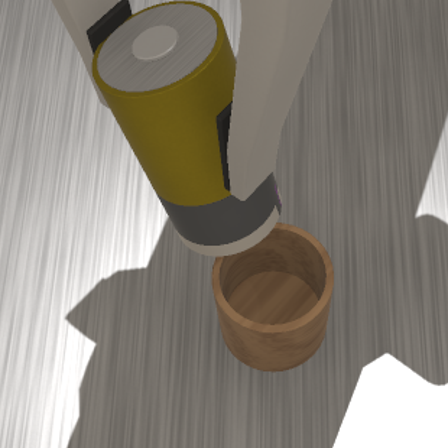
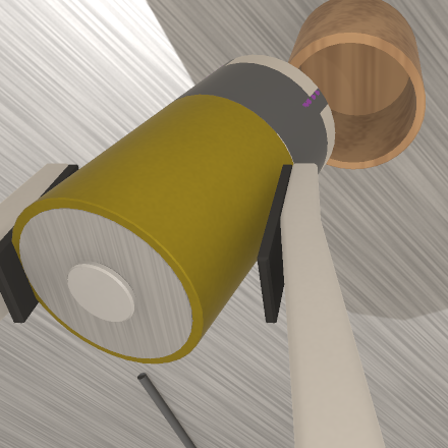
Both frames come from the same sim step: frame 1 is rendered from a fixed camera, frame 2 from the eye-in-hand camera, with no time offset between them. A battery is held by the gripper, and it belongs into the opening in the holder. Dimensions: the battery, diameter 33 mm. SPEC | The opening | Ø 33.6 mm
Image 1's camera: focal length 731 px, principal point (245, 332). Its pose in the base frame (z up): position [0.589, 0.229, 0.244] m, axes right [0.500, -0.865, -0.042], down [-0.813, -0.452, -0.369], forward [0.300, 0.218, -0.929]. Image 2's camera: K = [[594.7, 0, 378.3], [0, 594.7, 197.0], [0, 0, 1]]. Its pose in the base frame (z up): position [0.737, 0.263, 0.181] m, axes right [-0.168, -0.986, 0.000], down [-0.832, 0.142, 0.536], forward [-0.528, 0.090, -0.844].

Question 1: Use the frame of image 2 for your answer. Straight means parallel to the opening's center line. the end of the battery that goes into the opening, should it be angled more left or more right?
left
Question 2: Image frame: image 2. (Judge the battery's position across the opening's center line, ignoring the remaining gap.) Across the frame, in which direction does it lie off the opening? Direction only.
left
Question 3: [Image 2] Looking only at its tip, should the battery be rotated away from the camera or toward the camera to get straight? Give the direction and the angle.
Away from the camera, 4.9°
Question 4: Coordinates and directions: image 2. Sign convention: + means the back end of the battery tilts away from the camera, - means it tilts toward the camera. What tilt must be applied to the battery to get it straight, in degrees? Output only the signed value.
-4.9
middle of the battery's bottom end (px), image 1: (228, 212)
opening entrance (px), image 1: (272, 275)
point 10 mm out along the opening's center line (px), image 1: (272, 260)
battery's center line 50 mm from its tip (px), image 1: (172, 82)
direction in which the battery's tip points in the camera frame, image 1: [0.26, 0.50, 0.83]
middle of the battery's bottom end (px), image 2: (269, 121)
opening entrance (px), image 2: (352, 106)
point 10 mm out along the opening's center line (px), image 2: (350, 122)
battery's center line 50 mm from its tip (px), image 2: (146, 247)
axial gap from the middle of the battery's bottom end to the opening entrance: 14.8 mm
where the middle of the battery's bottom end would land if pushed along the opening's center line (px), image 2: (278, 97)
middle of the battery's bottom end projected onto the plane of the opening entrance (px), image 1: (231, 236)
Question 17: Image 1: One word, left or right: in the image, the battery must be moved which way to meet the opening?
right
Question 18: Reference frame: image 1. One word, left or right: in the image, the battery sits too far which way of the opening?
left
